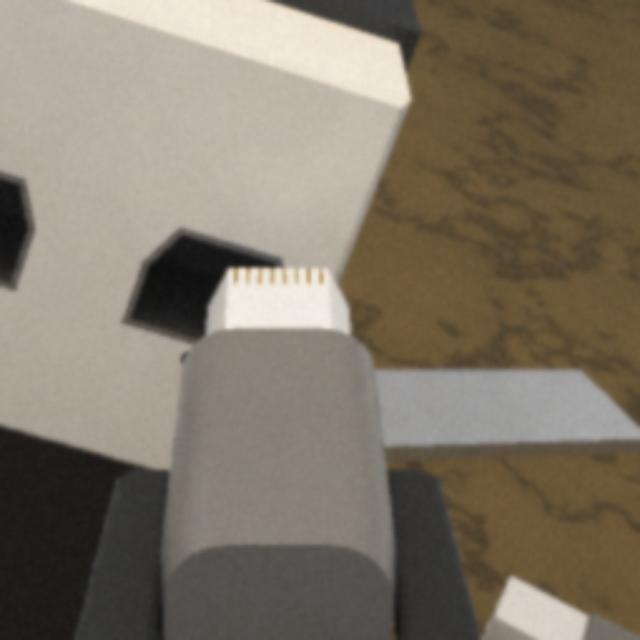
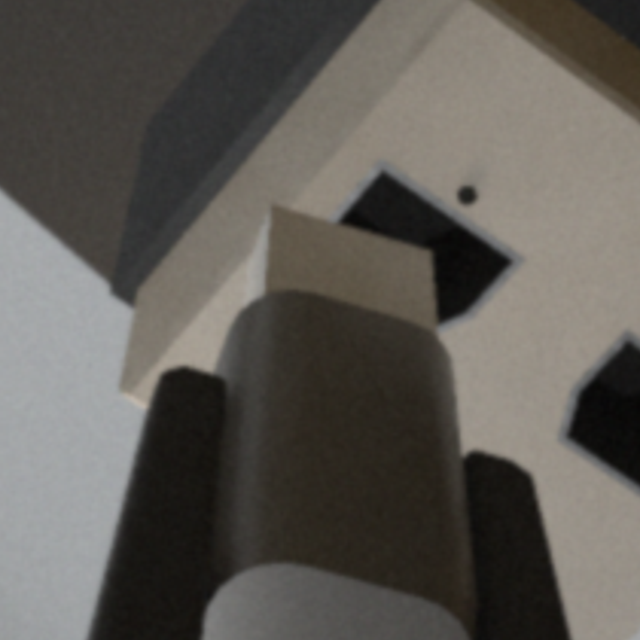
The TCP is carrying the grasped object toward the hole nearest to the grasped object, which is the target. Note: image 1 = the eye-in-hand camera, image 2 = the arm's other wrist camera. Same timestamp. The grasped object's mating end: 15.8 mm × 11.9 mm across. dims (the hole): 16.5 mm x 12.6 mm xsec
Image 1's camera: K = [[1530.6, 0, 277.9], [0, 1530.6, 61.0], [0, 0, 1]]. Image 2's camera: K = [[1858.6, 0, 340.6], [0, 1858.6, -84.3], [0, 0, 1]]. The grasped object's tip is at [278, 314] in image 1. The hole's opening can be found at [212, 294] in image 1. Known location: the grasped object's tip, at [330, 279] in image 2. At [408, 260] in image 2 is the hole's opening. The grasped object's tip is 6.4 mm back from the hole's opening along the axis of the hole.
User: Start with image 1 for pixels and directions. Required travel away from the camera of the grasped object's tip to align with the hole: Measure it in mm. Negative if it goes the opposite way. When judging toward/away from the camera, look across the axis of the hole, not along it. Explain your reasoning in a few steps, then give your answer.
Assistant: Image 1: tip at [278, 314], hole at [212, 294]
Image 2: tip at [330, 279], hole at [408, 260]
Let g be the gap along the axis, d the offset away from image 1's camera, and s the offset to the right in image 1
s ≈ 7.7 mm
In image 1 it looks 1.7 mm out along the axis: 0.47 g + 0.88 d - 0.04 s = 1.7
In image 2 it looks 1.3 mm out along the axis: 0.5 g - 0.78 d - 0.37 s = 1.3
Solving: g = 6.5 mm, d = -1.2 mm
=> 1.2
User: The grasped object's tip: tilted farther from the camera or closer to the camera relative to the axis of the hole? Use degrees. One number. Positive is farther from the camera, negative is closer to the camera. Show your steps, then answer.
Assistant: Tip at [278, 314]
50 mm back along its center line: [278, 610]
If it were straight, that would be at [278, 610]
The difference has a component of 0.0 px closer to the camera
At about 9.97 px/mm, that's 0.0 / 9.97 = 0.0 mm
Its tail end leans asin(0.0 / 50) = 0° that way
=> 0
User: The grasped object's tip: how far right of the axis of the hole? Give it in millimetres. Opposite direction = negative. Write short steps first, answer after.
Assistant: Tip at [278, 314], hole at [212, 294]
Gap along the axis ≈ 6.4 mm
Pushed straight in, it lands at [278, 287]
Its miss has a component of 65.6 px right
Scale that way ≈ 8.51 px/mm
Offset = 65.6 / 8.51 = 7.7 mm
=> 7.7
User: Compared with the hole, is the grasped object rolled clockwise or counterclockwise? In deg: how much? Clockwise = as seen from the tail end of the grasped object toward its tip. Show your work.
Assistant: Across its tip, its midline runs from [208, 314] to [347, 314]
Matched to the hole, that would run from [212, 294] to [343, 334]
So it's rolled about 19° counterclockwise
=> 19° counterclockwise
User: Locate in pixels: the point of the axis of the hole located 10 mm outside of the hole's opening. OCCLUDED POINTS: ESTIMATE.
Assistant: [208, 337]
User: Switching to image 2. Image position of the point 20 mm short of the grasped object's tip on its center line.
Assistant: [329, 401]
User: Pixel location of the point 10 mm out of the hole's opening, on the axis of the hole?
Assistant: [412, 314]
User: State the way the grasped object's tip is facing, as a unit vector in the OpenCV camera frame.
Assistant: [0.00, -0.33, 0.94]
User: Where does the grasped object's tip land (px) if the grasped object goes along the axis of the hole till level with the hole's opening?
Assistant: [331, 245]
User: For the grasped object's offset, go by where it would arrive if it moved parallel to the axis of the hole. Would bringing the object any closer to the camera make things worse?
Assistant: Yes
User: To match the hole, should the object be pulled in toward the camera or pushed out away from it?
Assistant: Pushed out
